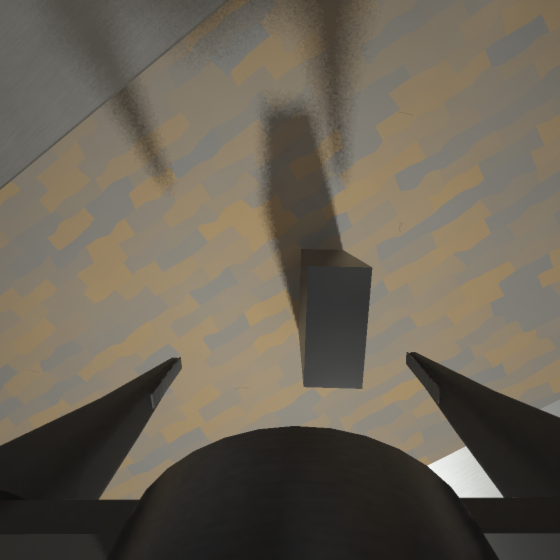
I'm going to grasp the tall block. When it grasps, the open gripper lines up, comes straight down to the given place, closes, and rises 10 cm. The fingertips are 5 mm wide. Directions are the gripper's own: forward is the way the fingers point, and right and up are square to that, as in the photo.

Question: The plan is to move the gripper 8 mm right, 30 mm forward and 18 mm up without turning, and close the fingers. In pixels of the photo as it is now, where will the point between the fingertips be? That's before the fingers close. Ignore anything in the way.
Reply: [306, 299]

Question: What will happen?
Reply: It's held firmly, and lifts cleanly.
